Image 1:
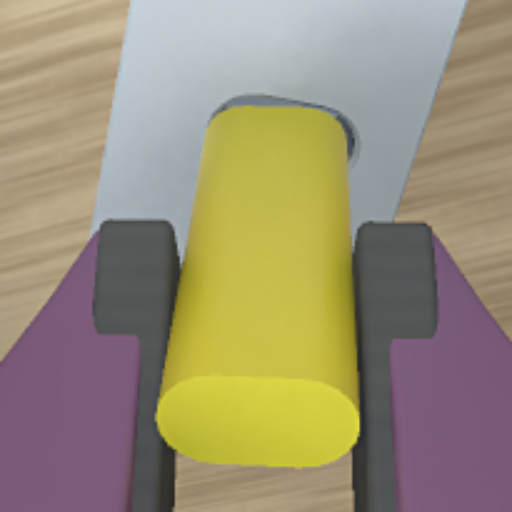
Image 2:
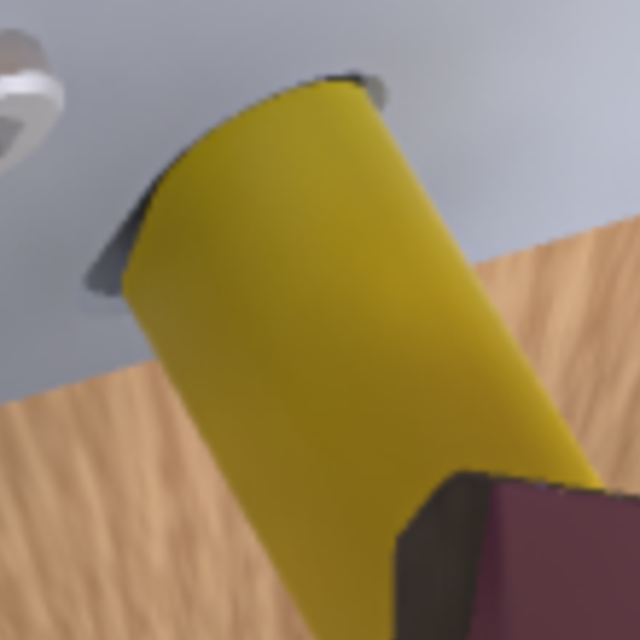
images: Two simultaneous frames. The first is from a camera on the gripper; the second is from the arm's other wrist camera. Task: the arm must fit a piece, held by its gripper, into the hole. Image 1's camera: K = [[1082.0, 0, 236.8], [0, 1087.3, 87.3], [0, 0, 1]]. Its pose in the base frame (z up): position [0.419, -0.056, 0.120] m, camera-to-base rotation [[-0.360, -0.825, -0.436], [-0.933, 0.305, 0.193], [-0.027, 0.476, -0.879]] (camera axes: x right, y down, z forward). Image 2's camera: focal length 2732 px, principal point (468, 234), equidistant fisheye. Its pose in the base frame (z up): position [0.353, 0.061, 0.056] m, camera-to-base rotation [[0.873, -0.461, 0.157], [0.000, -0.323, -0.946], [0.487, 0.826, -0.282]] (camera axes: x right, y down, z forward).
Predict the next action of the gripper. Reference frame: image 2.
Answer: Tilt the piece's back end 2° to the far side, pivoting on its tip. Roll it 12° clockwise, as seen from its back end. Shift the piece 0.7 mm to the far side. Then push it straight in.

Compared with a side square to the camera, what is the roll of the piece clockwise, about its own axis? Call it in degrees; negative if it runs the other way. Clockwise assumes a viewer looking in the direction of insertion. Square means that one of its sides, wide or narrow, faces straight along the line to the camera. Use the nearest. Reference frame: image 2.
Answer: 26
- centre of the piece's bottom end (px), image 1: (275, 143)
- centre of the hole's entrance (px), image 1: (283, 142)
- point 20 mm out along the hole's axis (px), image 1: (285, 258)
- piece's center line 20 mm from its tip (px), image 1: (267, 261)
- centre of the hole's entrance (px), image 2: (229, 200)
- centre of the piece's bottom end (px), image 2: (242, 199)
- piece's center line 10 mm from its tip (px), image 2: (370, 420)
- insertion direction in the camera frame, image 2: [-0.49, -0.83, 0.28]
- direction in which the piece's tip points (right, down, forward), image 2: [-0.49, -0.81, 0.32]
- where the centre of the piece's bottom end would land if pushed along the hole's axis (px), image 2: (236, 189)
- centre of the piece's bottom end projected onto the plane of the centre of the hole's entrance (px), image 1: (275, 141)

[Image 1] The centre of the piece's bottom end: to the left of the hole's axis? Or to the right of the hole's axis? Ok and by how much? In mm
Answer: 0.8 mm left

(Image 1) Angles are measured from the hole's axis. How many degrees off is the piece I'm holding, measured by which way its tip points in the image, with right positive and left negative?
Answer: 2°

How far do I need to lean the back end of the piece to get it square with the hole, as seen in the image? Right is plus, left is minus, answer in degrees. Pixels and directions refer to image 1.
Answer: 2°
